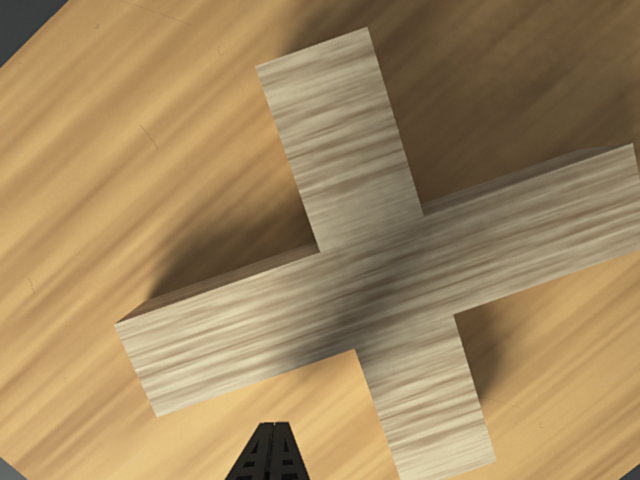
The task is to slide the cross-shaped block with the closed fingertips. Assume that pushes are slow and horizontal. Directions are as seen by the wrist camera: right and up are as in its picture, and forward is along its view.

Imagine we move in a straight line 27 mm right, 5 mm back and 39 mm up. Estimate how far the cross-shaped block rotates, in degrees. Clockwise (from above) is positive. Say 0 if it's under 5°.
0

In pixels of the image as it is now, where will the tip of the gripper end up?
[364, 309]

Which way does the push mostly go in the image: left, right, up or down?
up

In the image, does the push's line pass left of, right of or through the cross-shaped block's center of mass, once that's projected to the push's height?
Through it
